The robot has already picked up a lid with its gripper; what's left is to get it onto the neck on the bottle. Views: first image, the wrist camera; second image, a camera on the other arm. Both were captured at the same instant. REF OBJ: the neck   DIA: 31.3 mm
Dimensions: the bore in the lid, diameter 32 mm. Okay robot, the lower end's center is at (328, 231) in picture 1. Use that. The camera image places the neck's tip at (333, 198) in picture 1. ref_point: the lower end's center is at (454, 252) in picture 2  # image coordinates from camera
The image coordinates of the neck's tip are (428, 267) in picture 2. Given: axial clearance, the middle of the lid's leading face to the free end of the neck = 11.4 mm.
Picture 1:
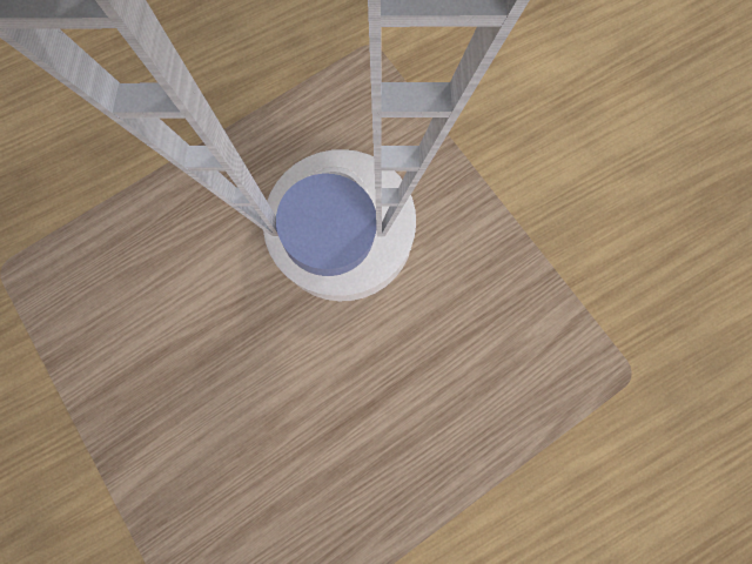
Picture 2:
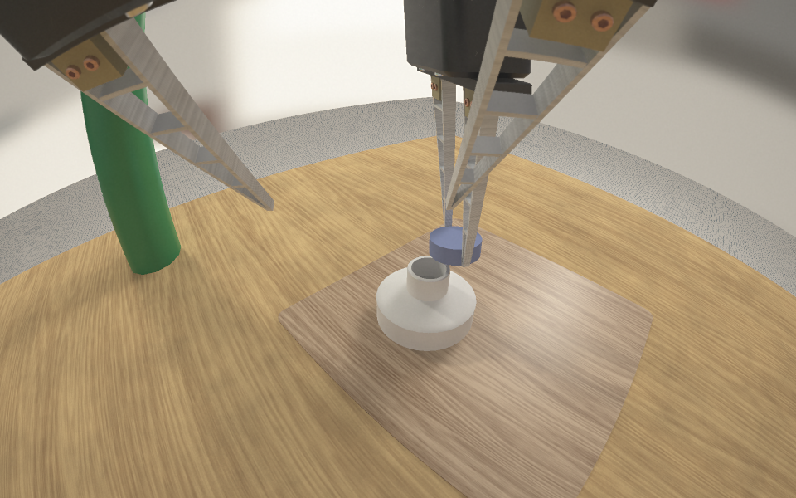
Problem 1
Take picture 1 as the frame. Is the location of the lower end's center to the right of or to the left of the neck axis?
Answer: left
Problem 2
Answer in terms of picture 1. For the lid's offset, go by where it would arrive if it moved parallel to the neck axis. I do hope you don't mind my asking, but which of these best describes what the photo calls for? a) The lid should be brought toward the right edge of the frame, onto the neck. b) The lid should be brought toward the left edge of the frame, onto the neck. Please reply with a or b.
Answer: a
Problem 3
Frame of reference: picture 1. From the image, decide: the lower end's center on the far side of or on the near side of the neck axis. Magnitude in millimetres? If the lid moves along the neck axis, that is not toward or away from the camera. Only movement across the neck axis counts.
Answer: near side, 17.2 mm
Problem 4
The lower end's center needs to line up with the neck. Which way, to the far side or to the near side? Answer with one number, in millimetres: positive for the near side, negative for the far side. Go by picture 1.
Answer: -17.2
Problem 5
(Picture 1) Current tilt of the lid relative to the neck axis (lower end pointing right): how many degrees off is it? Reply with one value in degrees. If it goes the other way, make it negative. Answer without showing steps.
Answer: -6
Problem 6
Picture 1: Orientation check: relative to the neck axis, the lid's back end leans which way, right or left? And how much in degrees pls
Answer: right, 6 degrees
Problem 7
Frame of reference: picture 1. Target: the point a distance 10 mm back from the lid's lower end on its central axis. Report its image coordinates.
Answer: (327, 222)
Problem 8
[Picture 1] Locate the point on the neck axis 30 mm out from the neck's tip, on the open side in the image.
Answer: (323, 166)
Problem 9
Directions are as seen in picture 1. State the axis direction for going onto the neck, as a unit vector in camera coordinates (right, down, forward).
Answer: [0.01, 0.18, 0.98]
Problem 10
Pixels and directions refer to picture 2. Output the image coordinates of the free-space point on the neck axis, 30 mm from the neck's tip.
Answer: (431, 232)
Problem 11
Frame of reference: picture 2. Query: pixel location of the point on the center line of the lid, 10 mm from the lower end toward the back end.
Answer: (455, 240)
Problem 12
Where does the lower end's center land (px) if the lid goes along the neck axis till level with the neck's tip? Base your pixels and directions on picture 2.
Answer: (453, 265)
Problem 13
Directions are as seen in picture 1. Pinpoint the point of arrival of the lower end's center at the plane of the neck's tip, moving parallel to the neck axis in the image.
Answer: (331, 239)
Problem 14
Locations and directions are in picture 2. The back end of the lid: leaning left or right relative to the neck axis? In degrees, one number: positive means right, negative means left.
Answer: -3
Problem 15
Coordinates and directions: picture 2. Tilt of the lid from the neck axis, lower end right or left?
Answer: right
